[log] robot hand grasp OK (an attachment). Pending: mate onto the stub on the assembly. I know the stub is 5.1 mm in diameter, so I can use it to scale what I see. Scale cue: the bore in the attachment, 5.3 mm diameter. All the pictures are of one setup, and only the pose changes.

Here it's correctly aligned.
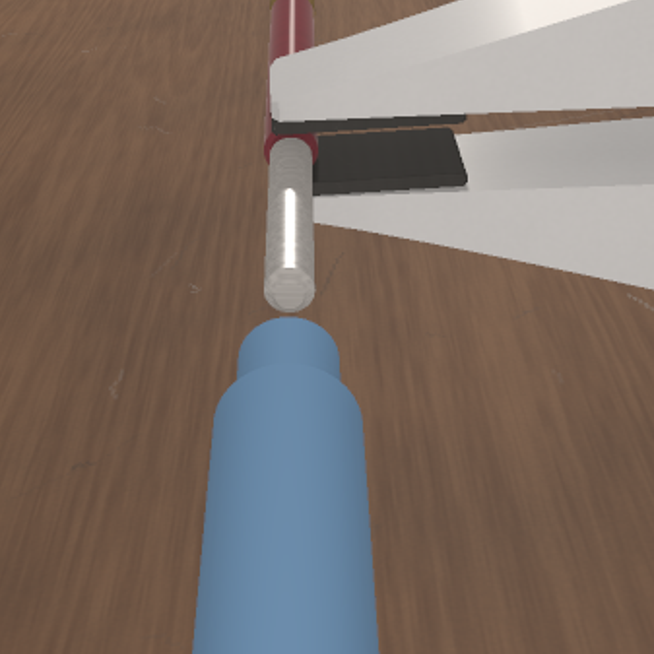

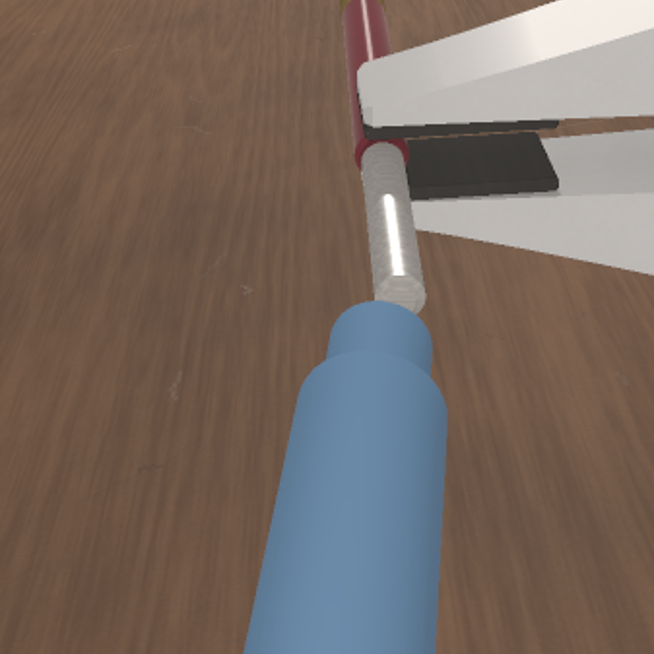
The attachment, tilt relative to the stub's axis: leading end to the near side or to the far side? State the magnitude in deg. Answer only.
near side, 1°
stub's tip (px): [400, 303]
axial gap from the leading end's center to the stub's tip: 10.5 mm

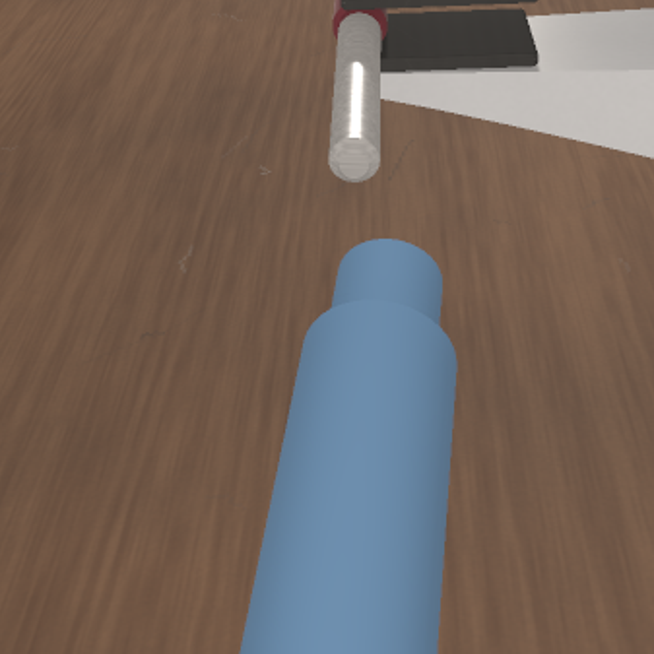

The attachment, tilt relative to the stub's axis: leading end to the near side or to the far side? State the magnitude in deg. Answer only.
near side, 6°
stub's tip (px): [354, 165]
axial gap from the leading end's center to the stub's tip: 15.6 mm
